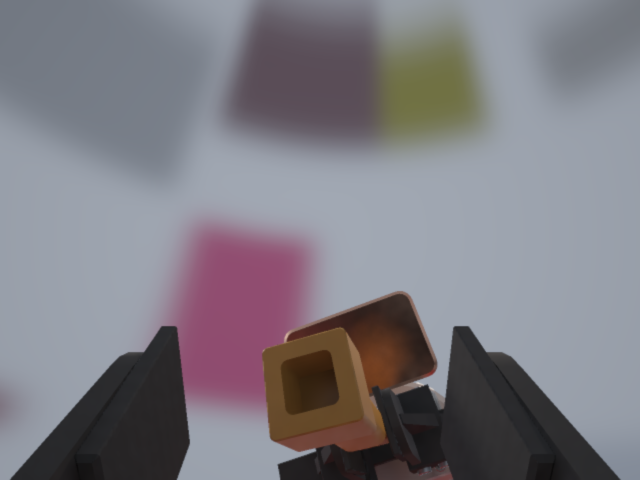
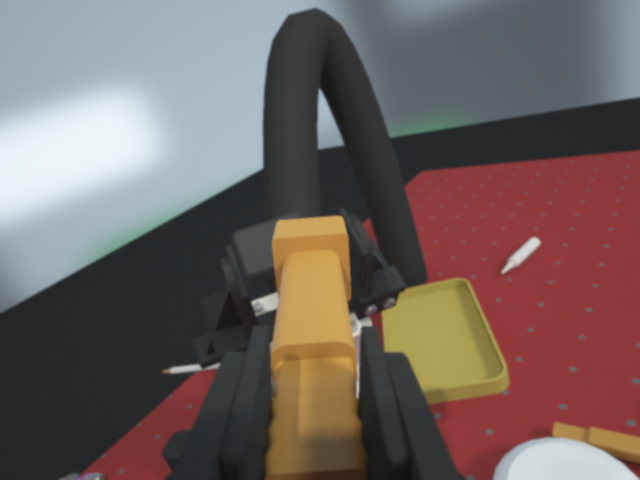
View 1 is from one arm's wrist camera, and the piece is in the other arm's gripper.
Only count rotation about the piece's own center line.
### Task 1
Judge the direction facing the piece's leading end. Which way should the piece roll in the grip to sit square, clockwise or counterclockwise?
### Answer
counterclockwise

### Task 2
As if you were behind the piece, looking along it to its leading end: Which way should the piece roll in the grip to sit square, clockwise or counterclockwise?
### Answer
clockwise
